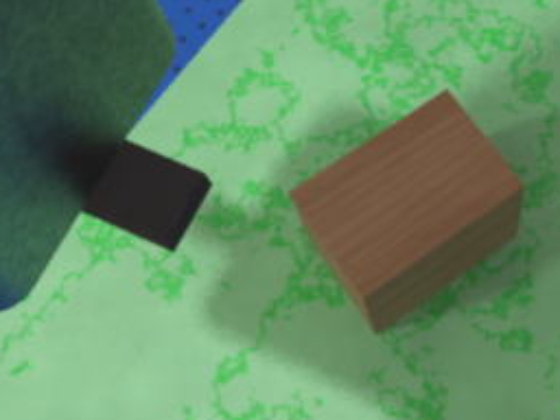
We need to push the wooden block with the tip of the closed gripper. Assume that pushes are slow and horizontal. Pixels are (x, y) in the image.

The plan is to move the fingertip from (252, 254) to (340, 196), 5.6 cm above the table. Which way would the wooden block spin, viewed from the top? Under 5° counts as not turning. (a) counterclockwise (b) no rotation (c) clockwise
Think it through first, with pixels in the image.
In the image, it goes mostly right.
The center of mass is at (410, 215). Projected to the push's height, it's at (407, 193).
The push's line passes above the center of mass.
Pushing right, above the center of mass, turns it clockwise.
Answer: c
